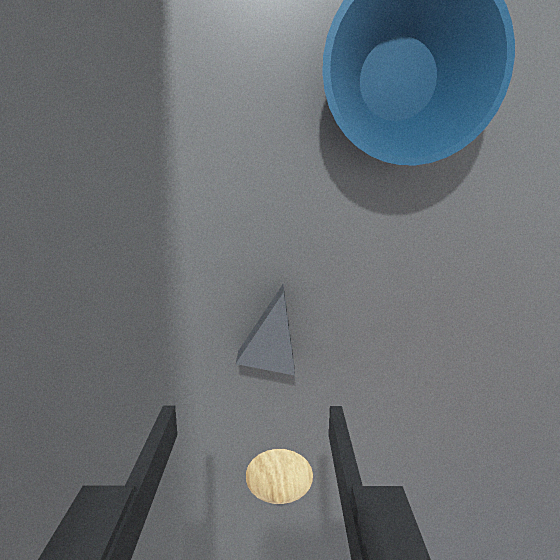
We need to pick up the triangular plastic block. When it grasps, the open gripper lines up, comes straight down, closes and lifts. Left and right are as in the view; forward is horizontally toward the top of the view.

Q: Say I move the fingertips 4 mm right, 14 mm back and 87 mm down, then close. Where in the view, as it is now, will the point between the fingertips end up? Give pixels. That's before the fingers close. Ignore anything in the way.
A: (268, 352)

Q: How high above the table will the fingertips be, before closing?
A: 6 mm

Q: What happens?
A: It's held firmly, and lifts cleanly.
